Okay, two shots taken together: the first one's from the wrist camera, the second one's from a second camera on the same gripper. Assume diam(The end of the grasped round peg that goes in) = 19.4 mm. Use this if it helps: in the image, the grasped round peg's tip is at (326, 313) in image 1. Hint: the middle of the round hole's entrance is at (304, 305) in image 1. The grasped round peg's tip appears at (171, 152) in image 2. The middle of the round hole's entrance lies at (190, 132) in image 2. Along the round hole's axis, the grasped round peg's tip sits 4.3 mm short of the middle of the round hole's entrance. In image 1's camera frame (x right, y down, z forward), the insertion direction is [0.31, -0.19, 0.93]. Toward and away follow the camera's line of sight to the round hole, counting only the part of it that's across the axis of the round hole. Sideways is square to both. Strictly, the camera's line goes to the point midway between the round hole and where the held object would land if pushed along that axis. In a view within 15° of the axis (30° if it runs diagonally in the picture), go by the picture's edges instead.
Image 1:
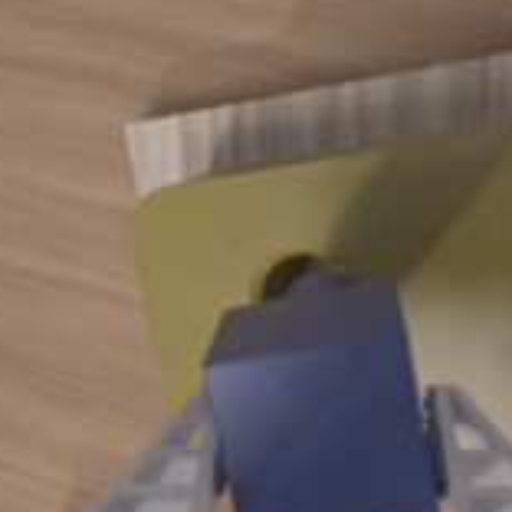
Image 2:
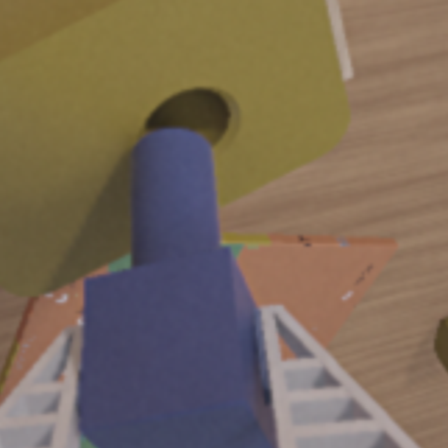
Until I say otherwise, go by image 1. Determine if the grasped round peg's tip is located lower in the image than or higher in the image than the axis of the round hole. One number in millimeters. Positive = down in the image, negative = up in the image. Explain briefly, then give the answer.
Tip at (326, 313), round hole at (304, 305)
Gap along the axis ≈ 4.3 mm
Pushed straight in, it lands at (332, 307)
Its miss has a component of 0.2 px down in the image
Scale that way ≈ 4.42 px/mm
Offset = 0.2 / 4.42 = 0.0 mm
=> 0.0
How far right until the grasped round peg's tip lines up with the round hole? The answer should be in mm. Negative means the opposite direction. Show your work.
Tip at (326, 313), round hole at (304, 305)
Gap along the axis ≈ 4.3 mm
Pushed straight in, it lands at (332, 307)
Its miss has a component of 27.9 px right
Scale that way ≈ 4.37 px/mm
Offset = 27.9 / 4.37 = 6.4 mm
=> -6.4
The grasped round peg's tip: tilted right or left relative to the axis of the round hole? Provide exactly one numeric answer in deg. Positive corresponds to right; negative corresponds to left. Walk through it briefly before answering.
Tip at (326, 313)
50 mm back along its center line: (324, 390)
If it were straight, that would be at (233, 392)
The difference has a component of 86.3 px right
At about 5.72 px/mm, that's 86.3 / 5.72 = 15.1 mm
Its rear end leans asin(15.1 / 50) = 18° that way, so its tip points left
=> -18
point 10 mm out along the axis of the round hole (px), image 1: (288, 317)
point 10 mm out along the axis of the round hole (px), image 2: (205, 159)
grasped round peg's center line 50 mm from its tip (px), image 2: (180, 338)
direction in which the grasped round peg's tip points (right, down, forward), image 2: [-0.03, -0.75, 0.66]
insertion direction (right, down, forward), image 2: [-0.33, -0.67, 0.67]
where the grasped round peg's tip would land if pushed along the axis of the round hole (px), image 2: (165, 140)
